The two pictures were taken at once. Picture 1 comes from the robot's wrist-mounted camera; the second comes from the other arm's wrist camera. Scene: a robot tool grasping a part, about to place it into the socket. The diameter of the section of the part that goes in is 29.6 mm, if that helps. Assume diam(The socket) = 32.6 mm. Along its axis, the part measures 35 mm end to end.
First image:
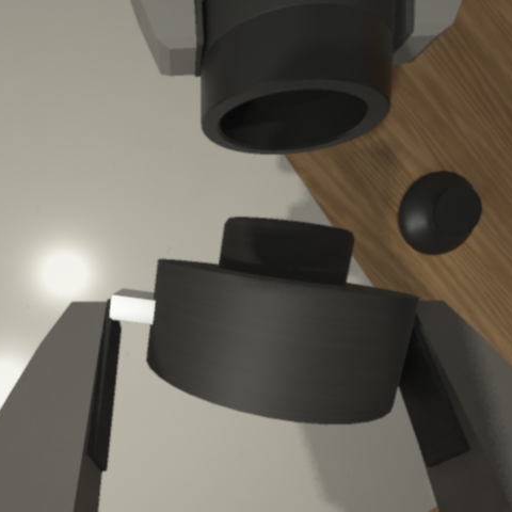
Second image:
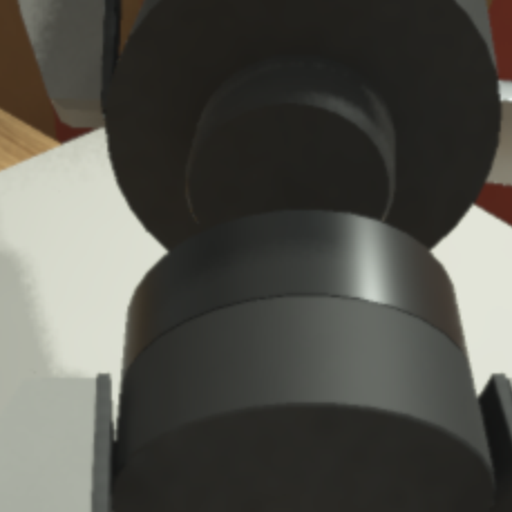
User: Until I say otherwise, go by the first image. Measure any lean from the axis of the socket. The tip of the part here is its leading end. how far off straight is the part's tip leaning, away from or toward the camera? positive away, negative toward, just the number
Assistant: -2.9°

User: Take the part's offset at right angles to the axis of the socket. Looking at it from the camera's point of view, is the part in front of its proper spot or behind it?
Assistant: front

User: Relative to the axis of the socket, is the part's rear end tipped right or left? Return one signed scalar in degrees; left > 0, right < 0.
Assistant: 8.7

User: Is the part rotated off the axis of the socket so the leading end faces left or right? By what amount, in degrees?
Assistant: 8.7° right
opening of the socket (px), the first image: [290, 125]
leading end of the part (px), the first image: [288, 226]
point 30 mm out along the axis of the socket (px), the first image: [287, 256]
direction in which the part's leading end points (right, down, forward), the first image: [0.13, -0.98, -0.17]
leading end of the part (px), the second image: [286, 195]
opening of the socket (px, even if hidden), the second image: [286, 332]
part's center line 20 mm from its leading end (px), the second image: [296, 120]
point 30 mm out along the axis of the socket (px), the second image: [278, 177]
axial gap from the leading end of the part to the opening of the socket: 23 mm
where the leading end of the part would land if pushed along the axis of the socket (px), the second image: [293, 320]
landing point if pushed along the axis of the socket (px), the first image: [290, 121]

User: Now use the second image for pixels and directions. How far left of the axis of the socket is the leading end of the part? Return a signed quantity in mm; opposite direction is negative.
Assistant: -1

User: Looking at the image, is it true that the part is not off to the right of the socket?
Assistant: No
